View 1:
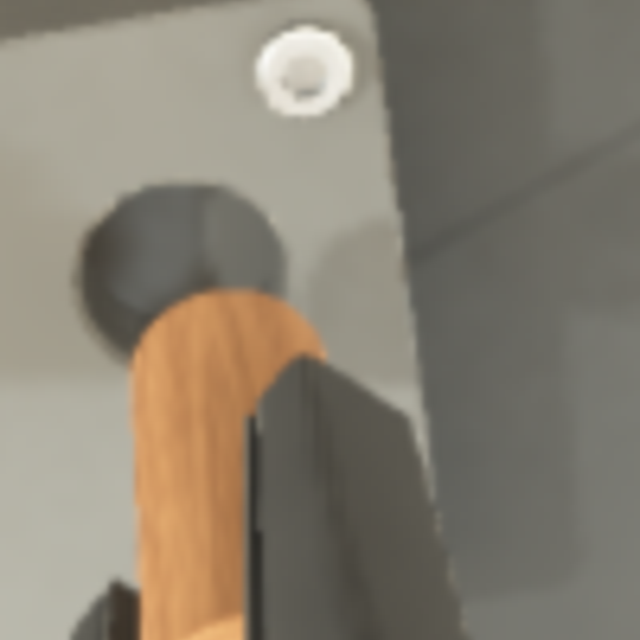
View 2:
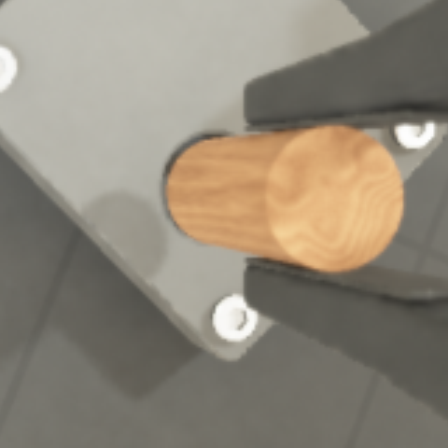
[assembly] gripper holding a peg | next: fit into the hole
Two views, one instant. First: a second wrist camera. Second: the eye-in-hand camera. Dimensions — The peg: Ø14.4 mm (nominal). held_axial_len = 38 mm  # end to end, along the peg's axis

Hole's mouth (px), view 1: (184, 283)
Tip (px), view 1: (229, 378)
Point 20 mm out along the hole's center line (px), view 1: (189, 413)
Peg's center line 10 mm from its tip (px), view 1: (238, 452)
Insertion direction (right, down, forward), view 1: [-0.04, -0.58, 0.82]
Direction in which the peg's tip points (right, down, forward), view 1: [-0.06, -0.60, 0.80]
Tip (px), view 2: (218, 191)
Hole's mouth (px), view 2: (214, 188)
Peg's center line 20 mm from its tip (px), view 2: (271, 194)
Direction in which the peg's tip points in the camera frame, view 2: [-0.15, 0.01, 0.99]
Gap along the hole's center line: 11.7 mm
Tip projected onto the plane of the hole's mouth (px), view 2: (191, 190)
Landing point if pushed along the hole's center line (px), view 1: (224, 305)
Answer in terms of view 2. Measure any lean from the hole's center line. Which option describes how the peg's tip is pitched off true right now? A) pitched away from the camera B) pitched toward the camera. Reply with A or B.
A
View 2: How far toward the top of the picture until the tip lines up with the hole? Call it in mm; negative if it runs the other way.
0.4
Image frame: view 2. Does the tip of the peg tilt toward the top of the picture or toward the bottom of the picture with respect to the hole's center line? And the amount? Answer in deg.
0°
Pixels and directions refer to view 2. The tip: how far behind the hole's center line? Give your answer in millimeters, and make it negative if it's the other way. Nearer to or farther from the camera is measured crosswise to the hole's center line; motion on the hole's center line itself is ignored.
-3.6
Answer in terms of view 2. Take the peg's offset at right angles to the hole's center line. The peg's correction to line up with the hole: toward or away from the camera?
Away
